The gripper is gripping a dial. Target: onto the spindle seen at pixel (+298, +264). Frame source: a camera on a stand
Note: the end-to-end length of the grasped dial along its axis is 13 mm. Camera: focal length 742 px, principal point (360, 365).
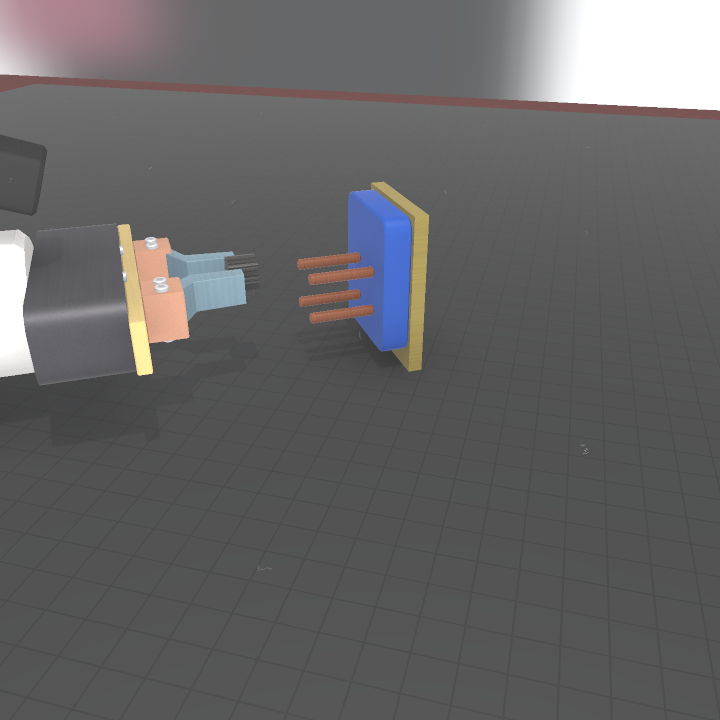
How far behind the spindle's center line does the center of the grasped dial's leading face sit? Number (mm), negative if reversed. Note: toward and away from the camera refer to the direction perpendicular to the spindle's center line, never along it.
-12.1
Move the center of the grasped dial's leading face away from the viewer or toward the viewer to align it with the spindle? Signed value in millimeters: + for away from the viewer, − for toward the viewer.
12.1
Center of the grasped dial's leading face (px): (256, 271)
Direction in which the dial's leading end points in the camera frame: [0.95, -0.15, 0.27]
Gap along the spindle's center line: 23.3 mm
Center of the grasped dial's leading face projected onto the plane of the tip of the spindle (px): (303, 265)
